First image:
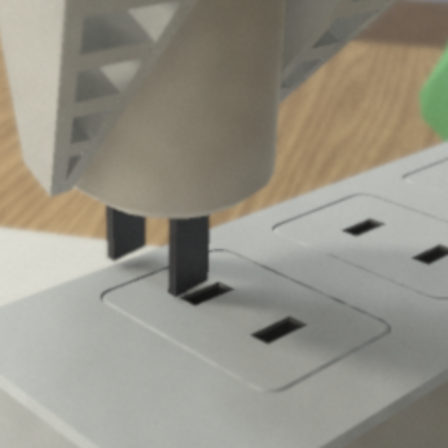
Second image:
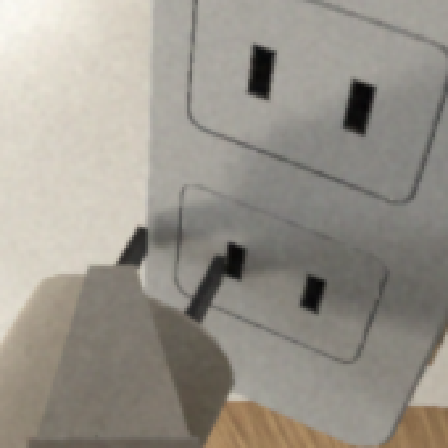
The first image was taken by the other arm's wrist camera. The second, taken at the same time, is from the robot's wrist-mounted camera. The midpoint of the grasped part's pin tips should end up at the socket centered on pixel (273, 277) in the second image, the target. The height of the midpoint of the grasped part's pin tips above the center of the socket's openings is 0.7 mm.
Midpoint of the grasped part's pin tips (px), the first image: (156, 270)
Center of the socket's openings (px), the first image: (241, 311)
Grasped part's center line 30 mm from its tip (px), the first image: (156, 70)
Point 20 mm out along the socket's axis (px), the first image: (253, 169)
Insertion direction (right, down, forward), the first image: [-0.01, 0.91, 0.41]
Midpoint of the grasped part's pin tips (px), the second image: (181, 251)
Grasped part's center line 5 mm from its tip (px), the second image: (168, 276)
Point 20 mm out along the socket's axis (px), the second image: (215, 377)
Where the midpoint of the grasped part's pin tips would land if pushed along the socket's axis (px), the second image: (183, 248)
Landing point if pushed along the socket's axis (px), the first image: (156, 275)

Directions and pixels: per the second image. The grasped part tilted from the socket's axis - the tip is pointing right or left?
Left

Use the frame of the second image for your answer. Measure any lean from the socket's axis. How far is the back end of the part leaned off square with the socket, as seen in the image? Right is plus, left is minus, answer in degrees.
4°

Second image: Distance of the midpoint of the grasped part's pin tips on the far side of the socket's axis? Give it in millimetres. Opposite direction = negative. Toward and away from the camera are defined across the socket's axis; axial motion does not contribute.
5.5

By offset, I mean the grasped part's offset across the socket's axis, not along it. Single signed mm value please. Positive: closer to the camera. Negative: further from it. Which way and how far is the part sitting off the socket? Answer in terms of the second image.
-5.5

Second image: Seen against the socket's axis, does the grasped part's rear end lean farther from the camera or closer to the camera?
Farther

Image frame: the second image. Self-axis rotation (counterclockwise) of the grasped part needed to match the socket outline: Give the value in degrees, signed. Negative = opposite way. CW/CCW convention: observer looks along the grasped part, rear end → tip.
0

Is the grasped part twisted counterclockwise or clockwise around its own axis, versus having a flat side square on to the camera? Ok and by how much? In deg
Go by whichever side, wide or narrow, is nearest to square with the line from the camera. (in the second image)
Counterclockwise, 16 degrees

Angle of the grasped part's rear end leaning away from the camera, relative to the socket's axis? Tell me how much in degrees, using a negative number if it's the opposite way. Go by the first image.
-6

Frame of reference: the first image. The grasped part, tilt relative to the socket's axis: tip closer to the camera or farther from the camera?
Farther

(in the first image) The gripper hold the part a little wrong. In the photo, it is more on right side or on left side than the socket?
Left side

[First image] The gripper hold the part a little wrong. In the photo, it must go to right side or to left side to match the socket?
Right side
